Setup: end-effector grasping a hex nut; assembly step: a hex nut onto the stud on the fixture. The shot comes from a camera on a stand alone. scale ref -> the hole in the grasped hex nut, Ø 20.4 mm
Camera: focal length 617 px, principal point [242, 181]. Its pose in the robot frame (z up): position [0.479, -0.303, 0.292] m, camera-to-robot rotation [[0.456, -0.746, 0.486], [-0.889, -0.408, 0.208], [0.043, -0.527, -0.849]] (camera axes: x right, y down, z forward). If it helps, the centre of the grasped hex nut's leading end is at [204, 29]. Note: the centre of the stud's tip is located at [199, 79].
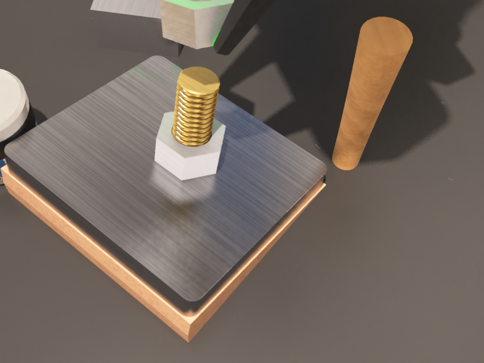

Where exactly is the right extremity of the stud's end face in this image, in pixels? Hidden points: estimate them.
[218, 82]
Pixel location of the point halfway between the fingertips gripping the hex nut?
[204, 21]
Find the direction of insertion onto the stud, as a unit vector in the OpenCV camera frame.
[-0.16, 0.64, 0.75]
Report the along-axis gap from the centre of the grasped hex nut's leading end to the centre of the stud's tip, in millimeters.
26 mm
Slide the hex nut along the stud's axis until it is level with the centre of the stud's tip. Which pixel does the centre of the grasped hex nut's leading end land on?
[197, 75]
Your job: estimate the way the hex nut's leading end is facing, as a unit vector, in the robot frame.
[-0.27, -0.19, -0.94]
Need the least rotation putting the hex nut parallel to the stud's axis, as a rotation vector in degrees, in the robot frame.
[13, -6, -3]
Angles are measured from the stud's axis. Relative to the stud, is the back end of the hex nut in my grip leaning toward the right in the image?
No
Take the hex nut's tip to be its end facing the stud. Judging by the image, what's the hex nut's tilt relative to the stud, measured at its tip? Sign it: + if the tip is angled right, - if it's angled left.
10°
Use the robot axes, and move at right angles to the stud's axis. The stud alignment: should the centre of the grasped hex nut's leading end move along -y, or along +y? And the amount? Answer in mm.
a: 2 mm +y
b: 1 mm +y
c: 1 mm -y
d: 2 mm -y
d
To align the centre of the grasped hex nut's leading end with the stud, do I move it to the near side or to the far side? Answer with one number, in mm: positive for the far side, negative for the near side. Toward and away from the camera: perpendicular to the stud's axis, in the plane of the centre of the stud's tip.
-3
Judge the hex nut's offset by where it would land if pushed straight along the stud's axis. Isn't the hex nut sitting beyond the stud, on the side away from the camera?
Yes
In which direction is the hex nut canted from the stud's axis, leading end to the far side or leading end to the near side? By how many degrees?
Near side, 11°
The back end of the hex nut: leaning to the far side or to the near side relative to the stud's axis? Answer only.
Far side
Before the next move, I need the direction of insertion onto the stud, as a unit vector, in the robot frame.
[-0.18, 0.04, -0.98]
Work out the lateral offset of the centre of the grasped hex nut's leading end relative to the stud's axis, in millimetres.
3 mm
